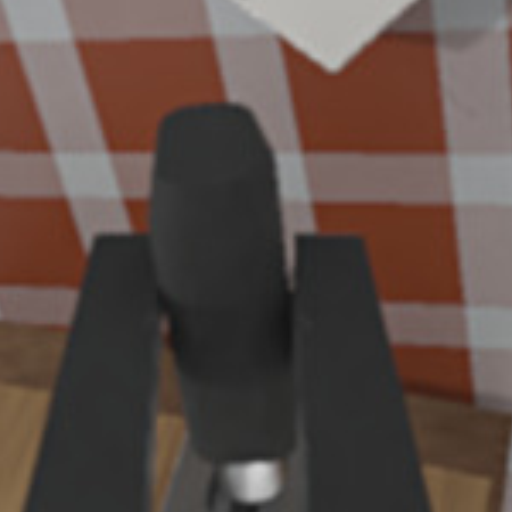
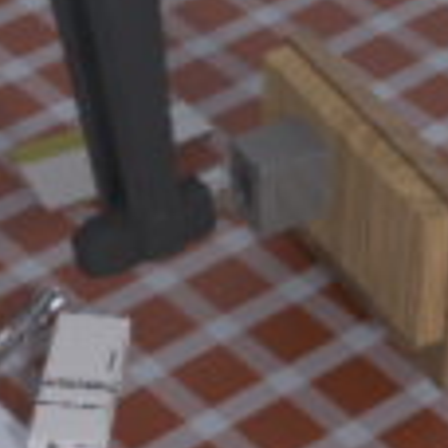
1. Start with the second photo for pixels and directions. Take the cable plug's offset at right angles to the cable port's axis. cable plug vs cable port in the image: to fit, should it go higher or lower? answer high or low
low

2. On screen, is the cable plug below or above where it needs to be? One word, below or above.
above

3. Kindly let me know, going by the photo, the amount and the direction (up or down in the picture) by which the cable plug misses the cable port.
Up, 1 mm

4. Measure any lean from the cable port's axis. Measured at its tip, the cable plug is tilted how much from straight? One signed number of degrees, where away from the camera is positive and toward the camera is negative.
+4.1°

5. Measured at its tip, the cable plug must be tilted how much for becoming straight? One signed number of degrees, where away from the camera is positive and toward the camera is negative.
-4.1°

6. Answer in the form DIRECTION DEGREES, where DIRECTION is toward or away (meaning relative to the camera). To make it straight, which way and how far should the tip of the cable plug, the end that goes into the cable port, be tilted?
toward 4.1

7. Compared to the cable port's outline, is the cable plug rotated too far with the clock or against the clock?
against

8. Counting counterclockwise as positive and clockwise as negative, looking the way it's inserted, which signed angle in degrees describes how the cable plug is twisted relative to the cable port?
13.1°

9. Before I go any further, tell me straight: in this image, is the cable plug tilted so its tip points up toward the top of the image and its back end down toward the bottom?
Yes

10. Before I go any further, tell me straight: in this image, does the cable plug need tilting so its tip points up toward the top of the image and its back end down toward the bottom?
No

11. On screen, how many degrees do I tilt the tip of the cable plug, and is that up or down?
4.2°, down
